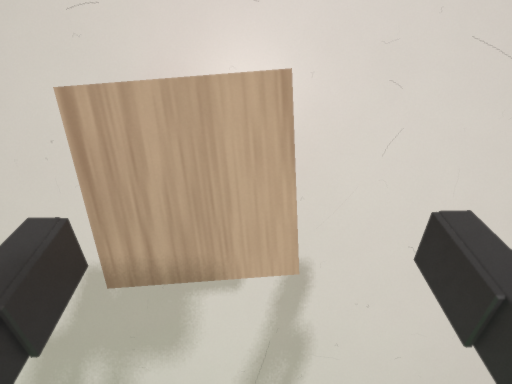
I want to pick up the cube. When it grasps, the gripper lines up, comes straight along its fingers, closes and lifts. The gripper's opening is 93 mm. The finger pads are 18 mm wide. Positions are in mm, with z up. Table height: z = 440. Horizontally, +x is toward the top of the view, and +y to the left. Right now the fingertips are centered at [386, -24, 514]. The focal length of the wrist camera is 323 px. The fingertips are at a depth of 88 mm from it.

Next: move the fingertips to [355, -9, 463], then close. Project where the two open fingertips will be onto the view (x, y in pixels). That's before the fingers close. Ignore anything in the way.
[117, 249] and [322, 245]

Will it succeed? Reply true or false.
false

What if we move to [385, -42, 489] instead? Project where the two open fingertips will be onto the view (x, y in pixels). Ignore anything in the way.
[170, 211] and [437, 207]

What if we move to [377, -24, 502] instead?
[104, 248] and [397, 242]
